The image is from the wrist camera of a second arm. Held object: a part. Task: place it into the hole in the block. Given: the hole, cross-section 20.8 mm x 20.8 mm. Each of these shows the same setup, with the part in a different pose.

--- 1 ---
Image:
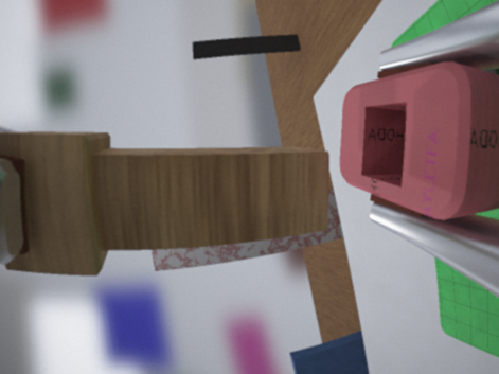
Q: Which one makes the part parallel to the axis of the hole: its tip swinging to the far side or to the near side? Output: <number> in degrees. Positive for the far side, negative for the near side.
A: -9
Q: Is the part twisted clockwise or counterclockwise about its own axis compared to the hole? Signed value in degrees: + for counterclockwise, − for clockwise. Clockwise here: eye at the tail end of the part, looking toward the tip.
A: 1
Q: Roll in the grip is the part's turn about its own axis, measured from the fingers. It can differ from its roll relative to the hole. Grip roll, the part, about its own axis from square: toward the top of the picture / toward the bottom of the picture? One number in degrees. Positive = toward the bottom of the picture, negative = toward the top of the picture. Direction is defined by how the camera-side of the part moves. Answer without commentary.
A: 0
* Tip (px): (311, 184)
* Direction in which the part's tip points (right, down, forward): [0.91, 0.01, 0.42]

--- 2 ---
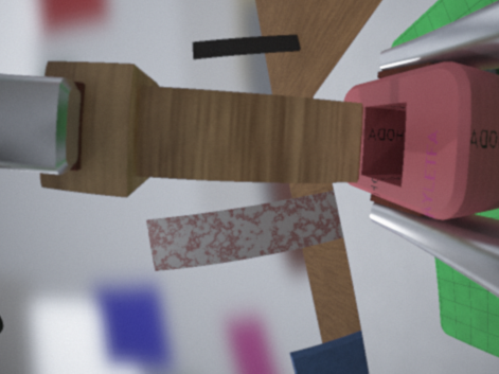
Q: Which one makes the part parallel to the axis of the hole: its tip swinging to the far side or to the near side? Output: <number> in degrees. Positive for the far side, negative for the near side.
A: 0
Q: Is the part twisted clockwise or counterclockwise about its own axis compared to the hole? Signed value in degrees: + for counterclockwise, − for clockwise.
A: 0
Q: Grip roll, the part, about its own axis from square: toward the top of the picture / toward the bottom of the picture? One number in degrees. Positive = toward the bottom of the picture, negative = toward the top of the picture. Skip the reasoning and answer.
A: 0
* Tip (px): (346, 141)
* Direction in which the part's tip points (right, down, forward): [0.96, 0.06, 0.27]

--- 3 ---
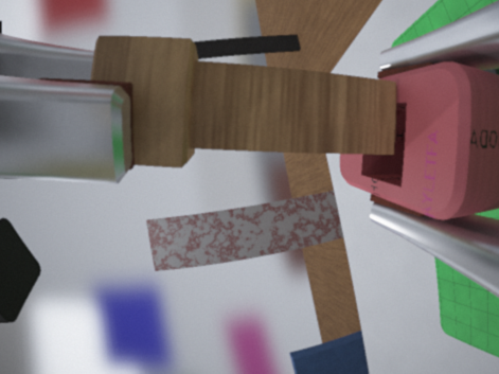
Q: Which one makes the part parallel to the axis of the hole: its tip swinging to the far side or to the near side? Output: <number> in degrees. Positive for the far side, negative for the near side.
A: 1
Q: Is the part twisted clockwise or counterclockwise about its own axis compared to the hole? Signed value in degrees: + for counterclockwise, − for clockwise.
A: 1
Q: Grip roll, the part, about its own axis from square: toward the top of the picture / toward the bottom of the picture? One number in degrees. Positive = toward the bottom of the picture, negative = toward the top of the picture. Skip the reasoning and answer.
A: -20
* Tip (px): (379, 119)
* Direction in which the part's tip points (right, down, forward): [0.96, 0.05, 0.26]

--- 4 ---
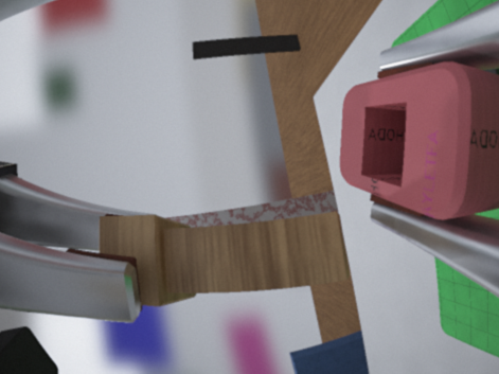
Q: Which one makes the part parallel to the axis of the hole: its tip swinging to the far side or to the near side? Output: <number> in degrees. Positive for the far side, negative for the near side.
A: 18
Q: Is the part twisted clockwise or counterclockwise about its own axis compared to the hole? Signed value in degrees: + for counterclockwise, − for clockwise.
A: 26
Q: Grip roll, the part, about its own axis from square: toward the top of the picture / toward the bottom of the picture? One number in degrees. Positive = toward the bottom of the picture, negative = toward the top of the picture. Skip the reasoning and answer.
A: -27
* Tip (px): (342, 245)
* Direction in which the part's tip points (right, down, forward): [0.99, -0.14, -0.01]
